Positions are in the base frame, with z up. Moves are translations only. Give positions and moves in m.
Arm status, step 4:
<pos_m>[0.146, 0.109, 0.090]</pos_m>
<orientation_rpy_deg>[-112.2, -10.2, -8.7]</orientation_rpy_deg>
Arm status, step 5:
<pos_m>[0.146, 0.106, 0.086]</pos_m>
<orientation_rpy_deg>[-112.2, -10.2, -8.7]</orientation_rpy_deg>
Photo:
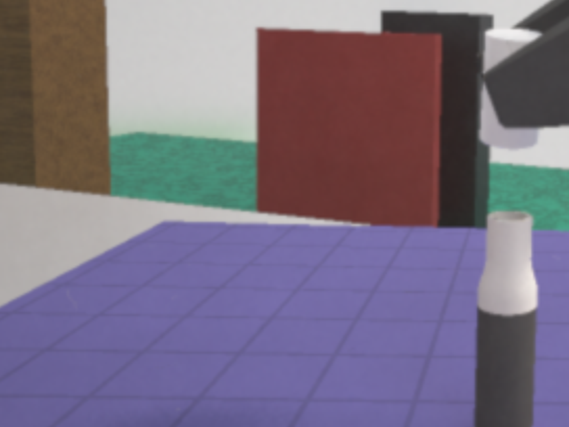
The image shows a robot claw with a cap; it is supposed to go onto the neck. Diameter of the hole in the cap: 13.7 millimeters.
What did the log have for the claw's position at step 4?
[0.146, 0.109, 0.090]
